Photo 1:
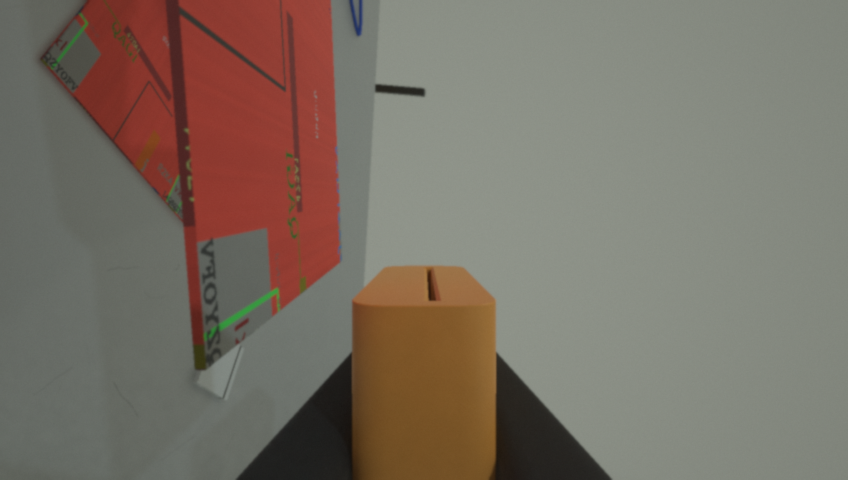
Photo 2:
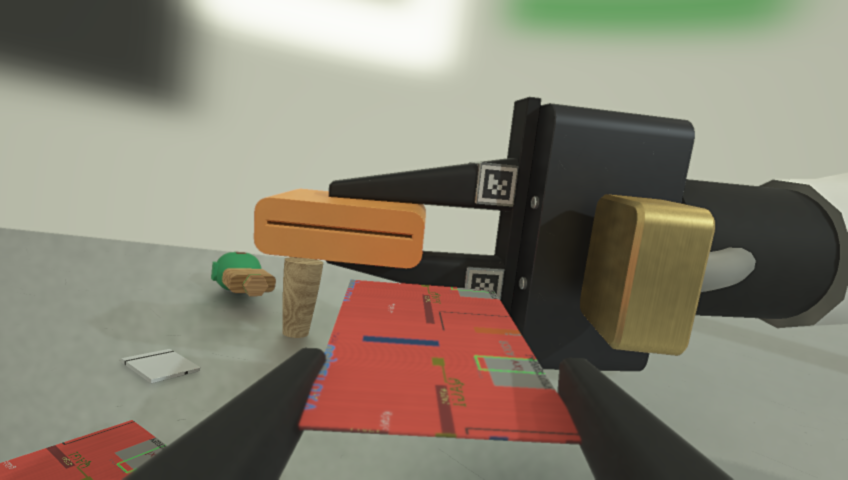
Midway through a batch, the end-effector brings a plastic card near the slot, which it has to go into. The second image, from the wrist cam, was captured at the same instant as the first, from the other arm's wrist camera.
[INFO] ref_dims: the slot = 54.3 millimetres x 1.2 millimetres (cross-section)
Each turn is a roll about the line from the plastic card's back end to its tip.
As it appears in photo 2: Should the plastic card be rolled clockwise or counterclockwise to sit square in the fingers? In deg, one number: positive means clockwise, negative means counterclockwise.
-4.8
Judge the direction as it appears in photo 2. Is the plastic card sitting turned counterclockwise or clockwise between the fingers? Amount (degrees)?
Clockwise, 4.8°
